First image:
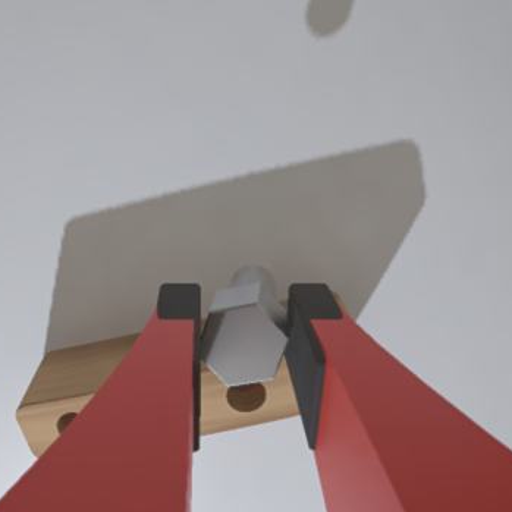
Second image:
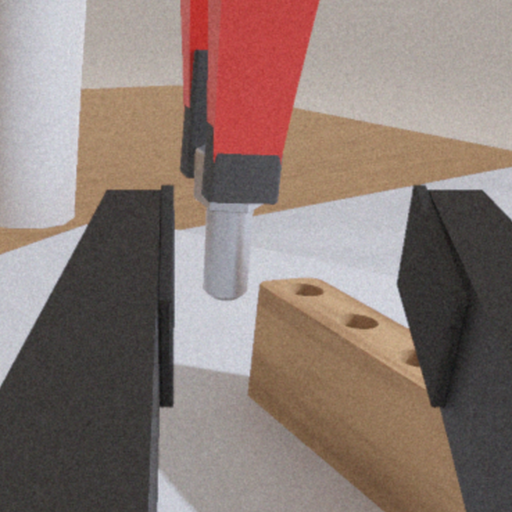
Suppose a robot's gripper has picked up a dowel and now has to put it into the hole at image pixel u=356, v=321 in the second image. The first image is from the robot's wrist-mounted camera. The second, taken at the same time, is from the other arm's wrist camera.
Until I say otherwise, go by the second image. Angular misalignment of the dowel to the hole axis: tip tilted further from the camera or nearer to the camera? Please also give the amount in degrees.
Further, 9°
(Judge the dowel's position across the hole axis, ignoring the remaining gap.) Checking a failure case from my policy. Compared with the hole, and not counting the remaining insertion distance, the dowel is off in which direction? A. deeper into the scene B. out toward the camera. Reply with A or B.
B
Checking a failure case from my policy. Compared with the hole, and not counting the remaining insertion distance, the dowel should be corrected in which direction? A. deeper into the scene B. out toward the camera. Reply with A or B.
A
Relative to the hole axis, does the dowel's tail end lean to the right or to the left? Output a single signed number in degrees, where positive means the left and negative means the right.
1
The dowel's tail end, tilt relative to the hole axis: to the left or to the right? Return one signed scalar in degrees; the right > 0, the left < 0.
-1
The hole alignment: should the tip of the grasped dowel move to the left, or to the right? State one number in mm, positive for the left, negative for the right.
-39.3
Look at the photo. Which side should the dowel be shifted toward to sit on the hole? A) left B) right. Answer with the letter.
B
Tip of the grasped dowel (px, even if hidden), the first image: (253, 285)
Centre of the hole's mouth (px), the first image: (246, 395)
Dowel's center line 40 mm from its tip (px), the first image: (243, 339)
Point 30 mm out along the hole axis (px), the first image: (253, 452)
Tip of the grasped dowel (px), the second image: (224, 293)
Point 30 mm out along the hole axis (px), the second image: (369, 225)
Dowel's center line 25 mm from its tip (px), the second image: (229, 214)
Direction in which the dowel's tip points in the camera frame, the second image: [-0.03, 0.90, 0.43]
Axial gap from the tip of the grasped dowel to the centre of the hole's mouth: 8.7 mm
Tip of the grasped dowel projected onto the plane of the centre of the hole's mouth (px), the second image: (222, 321)
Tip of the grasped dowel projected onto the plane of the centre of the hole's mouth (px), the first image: (250, 274)
